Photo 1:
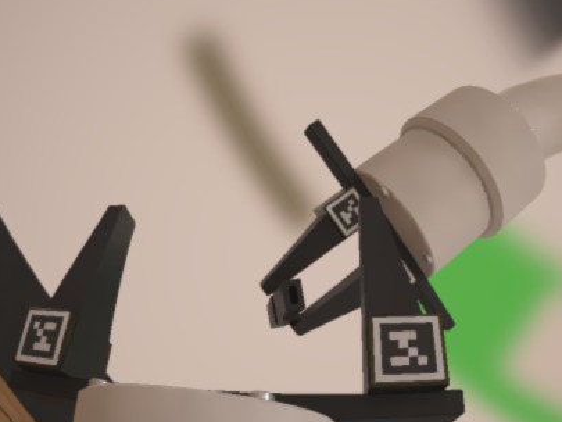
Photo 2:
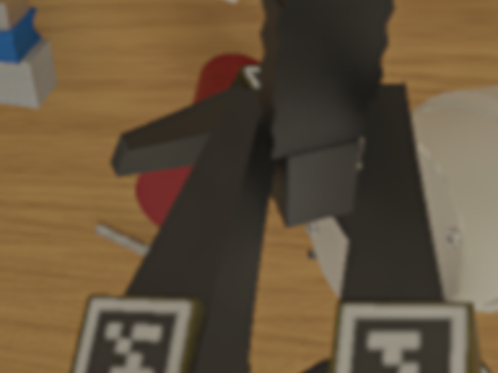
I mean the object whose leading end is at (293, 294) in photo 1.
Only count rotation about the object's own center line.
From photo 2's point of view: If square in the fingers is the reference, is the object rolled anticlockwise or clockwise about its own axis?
Anticlockwise
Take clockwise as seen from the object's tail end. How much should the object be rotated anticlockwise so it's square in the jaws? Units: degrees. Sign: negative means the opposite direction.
-30
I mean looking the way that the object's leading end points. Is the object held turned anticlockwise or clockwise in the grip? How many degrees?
Anticlockwise, 30 degrees
